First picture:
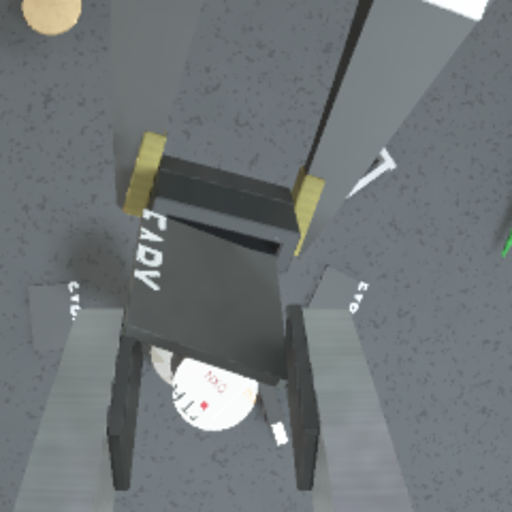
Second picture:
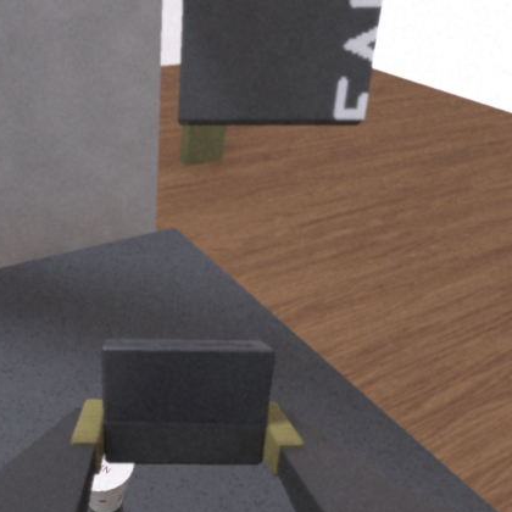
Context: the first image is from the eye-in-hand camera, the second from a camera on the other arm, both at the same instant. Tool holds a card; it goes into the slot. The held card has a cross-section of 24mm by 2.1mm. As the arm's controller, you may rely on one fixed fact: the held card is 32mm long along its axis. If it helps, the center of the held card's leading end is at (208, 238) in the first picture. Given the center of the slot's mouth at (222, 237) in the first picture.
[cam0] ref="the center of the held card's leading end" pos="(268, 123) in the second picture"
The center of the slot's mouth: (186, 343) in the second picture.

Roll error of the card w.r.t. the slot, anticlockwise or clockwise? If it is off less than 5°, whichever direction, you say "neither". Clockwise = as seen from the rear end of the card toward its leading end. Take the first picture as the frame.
clockwise
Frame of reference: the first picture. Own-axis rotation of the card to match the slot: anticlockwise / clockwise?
anticlockwise
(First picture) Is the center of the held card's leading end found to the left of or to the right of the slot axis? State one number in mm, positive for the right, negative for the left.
-2.6
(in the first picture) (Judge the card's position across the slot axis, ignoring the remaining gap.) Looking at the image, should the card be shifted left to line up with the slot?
No
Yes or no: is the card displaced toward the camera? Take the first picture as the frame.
Yes
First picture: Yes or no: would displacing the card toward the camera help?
No
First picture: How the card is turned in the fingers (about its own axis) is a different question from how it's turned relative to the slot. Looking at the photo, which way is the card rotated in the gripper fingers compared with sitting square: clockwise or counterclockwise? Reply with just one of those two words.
clockwise
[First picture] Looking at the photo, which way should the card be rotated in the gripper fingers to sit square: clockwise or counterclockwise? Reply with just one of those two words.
counterclockwise
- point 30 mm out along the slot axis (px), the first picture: (227, 317)
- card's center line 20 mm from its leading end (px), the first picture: (208, 307)
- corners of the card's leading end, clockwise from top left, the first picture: (144, 208), (275, 258), (270, 268), (140, 218)
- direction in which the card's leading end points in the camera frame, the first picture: [0.00, -0.55, 0.84]
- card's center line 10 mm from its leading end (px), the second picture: (277, 28)
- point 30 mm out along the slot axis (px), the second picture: (194, 164)
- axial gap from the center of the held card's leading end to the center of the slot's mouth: 31.9 mm
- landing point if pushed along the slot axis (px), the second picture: (245, 361)
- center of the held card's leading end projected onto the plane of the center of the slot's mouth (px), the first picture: (206, 162)
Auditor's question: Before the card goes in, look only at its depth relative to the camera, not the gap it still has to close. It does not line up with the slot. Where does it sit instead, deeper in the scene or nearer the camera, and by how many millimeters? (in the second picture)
Nearer the camera, 14.3 mm
